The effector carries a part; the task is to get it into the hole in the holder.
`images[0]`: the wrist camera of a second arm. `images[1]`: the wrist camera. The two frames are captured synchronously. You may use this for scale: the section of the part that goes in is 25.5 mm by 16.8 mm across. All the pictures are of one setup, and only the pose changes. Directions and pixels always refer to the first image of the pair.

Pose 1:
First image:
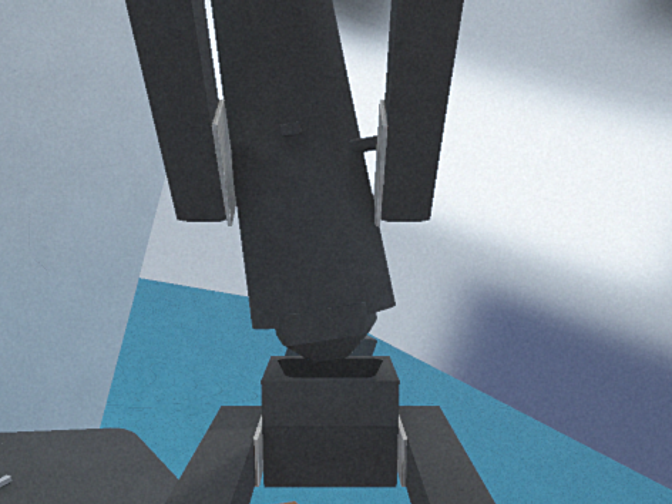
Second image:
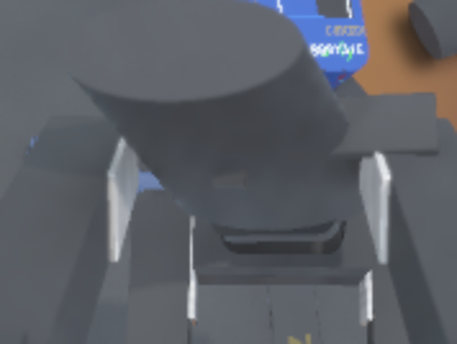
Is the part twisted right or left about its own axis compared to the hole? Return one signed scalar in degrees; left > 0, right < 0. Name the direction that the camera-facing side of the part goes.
0.1

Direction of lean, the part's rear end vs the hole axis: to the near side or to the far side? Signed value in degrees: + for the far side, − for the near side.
-0.5

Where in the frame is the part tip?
x=330, y=355

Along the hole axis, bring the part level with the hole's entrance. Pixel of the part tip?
x=330, y=367

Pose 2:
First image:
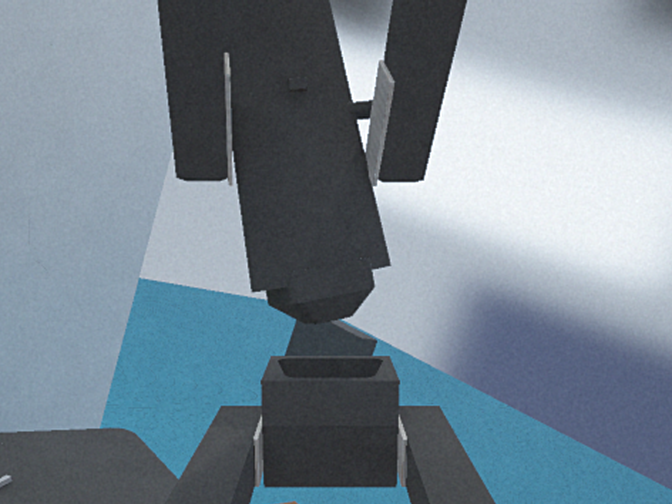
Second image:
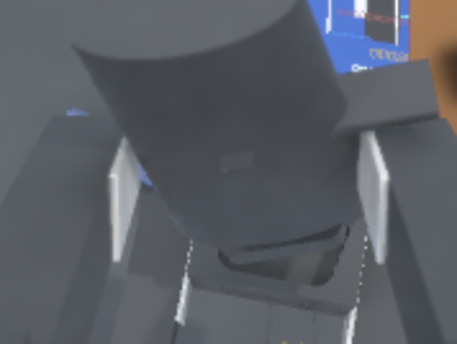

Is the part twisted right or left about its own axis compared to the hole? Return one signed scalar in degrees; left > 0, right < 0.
-17.9

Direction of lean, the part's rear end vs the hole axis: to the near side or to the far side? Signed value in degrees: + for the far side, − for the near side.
4.5

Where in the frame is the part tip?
x=330, y=319

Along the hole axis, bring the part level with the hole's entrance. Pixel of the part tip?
x=330, y=367

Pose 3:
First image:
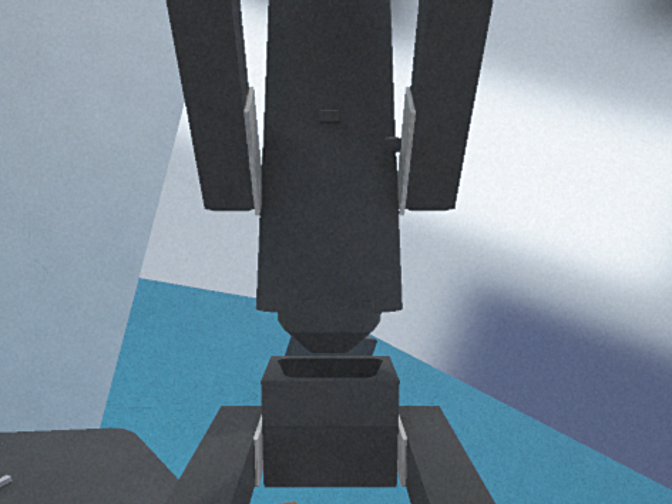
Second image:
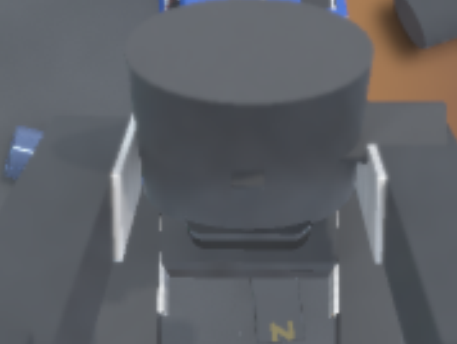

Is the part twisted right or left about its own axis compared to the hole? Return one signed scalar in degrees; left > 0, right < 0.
0.0

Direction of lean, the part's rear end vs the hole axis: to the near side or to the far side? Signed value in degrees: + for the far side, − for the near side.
0.0

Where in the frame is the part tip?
x=329, y=349

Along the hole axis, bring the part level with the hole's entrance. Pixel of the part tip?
x=329, y=367

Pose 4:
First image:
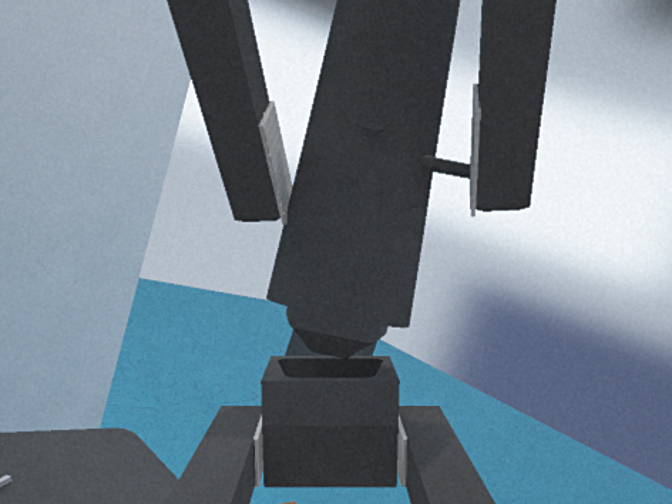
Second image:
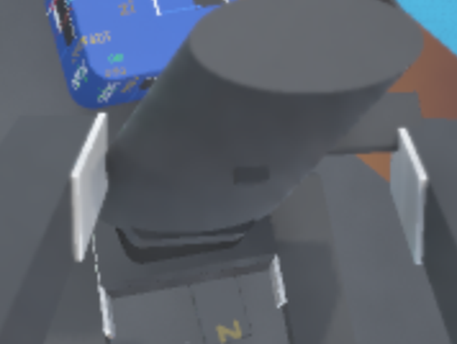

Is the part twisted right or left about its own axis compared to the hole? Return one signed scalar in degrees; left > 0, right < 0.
4.4

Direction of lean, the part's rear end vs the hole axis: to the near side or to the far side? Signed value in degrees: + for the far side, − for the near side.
-0.6

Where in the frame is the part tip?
x=329, y=351

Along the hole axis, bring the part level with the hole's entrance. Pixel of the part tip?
x=329, y=367

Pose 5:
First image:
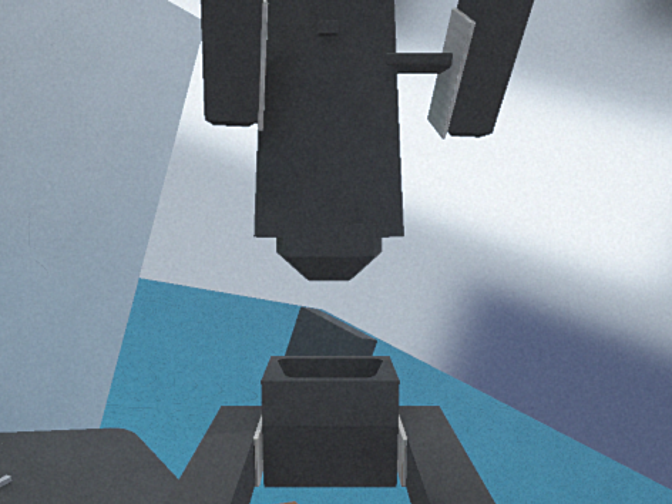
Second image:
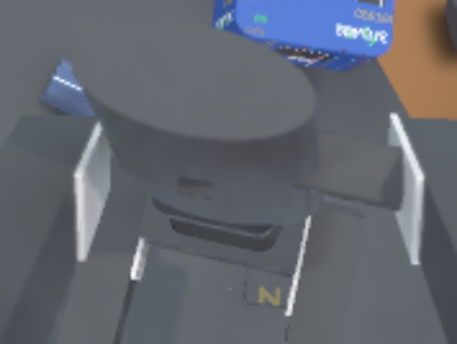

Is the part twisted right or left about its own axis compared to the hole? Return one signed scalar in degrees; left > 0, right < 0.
0.0

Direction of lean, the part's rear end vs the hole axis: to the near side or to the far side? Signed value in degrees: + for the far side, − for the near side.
0.0

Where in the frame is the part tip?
x=329, y=279

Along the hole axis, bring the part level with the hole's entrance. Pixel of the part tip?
x=329, y=367
